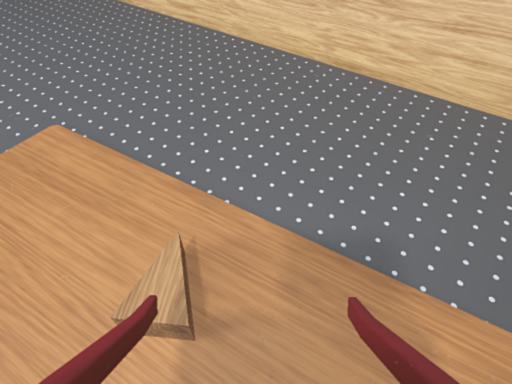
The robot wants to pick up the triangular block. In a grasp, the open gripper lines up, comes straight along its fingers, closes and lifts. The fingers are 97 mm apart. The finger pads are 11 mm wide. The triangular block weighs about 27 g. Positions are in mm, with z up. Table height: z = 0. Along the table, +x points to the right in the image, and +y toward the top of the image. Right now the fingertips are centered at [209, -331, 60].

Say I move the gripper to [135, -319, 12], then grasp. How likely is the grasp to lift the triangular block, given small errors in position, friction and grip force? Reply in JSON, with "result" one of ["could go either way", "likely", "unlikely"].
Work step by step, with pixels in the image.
Open fingertips: [66, 315] and [215, 316]
Their height above the table: 12 mm
Way in: clear.
The fingers overlap it by 20 mm from their tips.
Width at the pads: 45 mm
Once gripped, the pads press on it head-on.
Weight: about 27 g
Center of mass: [165, 296]
The pads can hold that.
Answer: {"result": "likely"}

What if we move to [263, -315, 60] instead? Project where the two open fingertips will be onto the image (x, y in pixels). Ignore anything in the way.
[264, 276] and [441, 278]

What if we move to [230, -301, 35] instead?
[211, 274] and [362, 275]

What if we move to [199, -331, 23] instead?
[155, 329] and [316, 330]

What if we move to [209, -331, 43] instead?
[164, 317] and [340, 319]

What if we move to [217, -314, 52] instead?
[182, 280] and [352, 282]

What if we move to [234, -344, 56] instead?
[204, 334] and [401, 336]

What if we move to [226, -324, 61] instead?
[193, 292] and [378, 293]

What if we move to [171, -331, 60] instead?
[84, 305] and [275, 306]
